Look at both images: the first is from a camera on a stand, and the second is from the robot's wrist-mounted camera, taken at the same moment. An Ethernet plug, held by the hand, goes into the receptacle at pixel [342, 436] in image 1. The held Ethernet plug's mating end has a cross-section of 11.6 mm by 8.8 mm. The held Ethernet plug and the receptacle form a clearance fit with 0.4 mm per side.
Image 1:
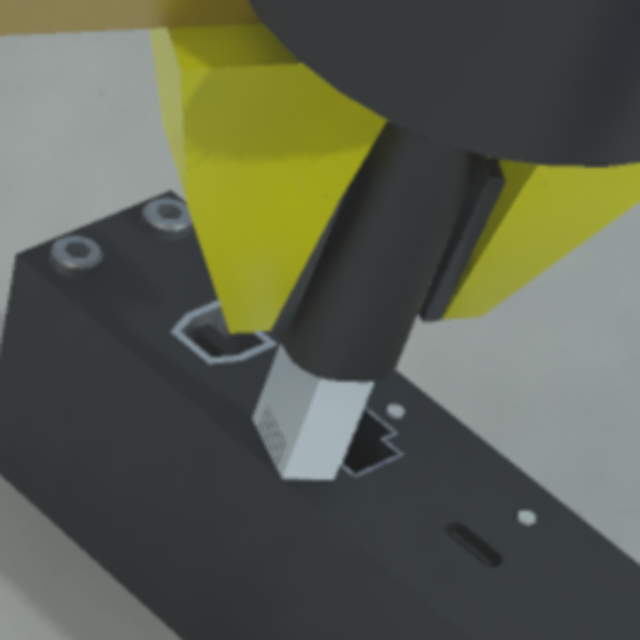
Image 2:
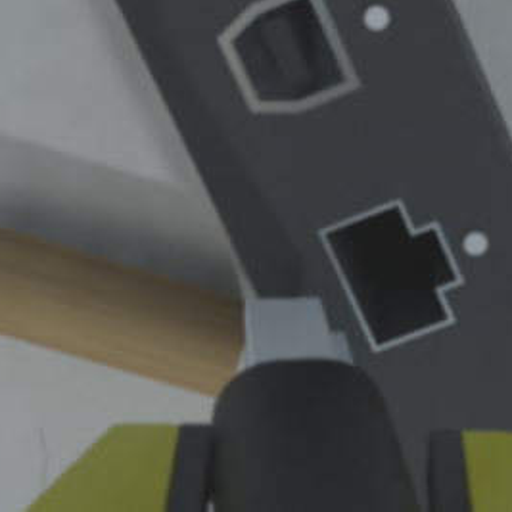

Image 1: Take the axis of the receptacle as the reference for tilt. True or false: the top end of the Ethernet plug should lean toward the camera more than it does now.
True
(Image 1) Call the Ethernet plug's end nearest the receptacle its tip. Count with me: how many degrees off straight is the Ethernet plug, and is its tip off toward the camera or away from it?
7 degrees, toward the camera.
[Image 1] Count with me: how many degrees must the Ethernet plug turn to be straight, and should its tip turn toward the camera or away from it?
7 degrees, away from the camera.
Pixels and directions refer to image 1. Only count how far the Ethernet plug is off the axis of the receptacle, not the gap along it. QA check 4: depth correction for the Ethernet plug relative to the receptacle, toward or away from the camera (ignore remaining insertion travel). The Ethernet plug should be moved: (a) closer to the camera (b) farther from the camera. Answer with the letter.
b
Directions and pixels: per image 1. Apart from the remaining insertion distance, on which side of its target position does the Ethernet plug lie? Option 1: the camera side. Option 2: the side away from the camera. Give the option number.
1
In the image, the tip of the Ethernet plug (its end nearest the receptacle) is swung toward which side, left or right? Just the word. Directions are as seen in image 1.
left
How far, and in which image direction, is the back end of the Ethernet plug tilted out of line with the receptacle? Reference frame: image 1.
6° to the right
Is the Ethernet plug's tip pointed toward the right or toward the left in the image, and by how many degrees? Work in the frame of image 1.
Toward the left, 6°
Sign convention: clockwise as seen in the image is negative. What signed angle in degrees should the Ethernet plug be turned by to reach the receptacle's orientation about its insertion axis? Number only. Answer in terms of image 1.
25
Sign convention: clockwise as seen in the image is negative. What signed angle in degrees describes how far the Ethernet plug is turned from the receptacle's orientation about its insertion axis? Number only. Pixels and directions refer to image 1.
-25
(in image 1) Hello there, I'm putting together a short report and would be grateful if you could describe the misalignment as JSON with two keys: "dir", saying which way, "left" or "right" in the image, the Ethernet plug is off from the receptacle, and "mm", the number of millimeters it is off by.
{"dir": "left", "mm": 5.4}
